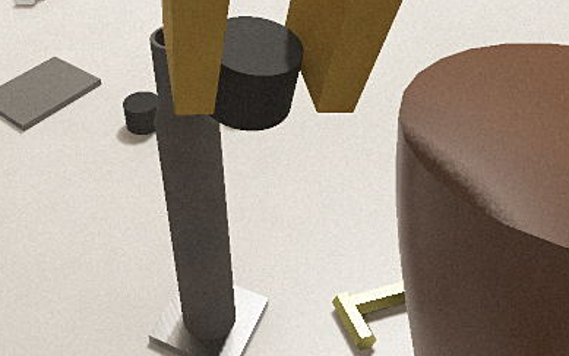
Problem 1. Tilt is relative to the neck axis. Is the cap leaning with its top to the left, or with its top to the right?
Top to the right
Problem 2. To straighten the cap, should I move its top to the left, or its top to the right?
Top to the left
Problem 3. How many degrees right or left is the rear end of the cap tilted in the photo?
10° right.
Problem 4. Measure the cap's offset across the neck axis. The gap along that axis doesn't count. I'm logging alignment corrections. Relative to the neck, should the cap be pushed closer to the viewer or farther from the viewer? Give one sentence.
It should be pushed farther from the viewer.
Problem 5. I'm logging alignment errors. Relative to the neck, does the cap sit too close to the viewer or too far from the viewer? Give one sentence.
It sits too close to the viewer.
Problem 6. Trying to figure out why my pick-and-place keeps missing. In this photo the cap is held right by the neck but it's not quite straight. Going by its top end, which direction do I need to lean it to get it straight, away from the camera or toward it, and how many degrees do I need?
Away from the camera, 7°
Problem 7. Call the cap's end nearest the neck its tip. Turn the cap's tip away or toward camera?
toward
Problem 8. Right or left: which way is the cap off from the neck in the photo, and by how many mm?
Right, 12.2 mm
